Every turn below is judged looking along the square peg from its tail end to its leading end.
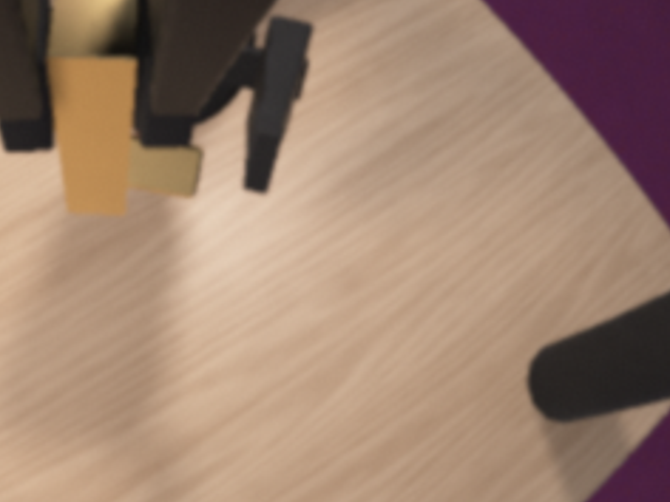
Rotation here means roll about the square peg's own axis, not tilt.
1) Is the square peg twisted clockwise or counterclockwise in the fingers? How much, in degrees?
clockwise, 5 degrees

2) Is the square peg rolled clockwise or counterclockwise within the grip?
clockwise
